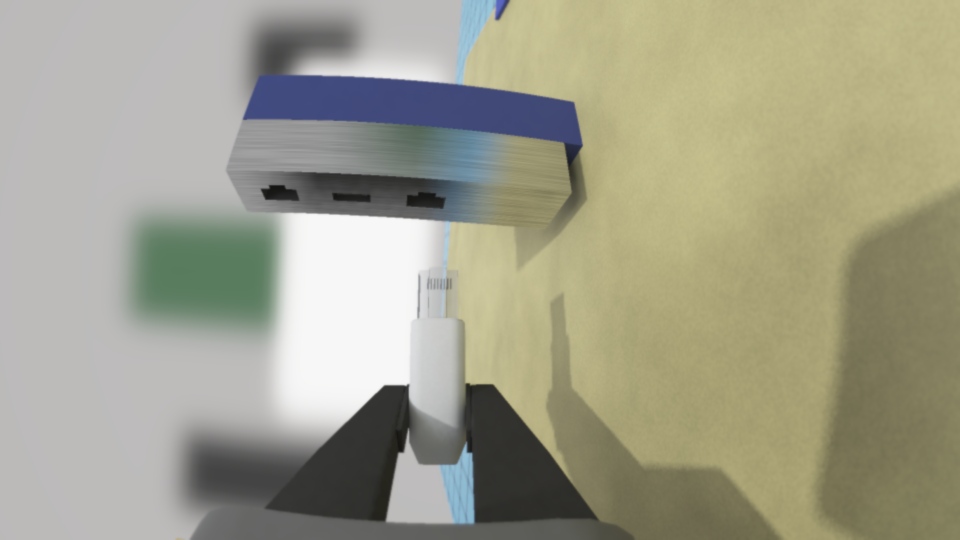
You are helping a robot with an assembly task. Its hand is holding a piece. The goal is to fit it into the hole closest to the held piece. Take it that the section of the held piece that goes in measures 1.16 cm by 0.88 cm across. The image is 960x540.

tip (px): (438,273)
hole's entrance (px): (425,202)
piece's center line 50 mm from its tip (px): (437,445)
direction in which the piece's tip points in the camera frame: [-0.01, -0.95, 0.32]
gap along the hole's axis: 23.7 mm
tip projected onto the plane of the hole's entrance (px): (440,204)

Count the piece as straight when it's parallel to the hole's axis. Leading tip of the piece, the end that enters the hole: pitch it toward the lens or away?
Away

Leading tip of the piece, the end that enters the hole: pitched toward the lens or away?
Toward the lens

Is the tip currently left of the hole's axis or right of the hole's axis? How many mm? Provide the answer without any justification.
right, 4.7 mm

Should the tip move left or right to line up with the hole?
left

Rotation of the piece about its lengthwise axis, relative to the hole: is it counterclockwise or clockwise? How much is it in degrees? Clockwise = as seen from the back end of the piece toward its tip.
counterclockwise, 10°

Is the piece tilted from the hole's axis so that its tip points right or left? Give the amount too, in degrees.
0°

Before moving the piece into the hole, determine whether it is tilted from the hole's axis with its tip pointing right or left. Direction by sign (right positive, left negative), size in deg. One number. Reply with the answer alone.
0

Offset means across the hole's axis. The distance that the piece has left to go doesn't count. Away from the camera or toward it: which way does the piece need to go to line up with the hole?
toward
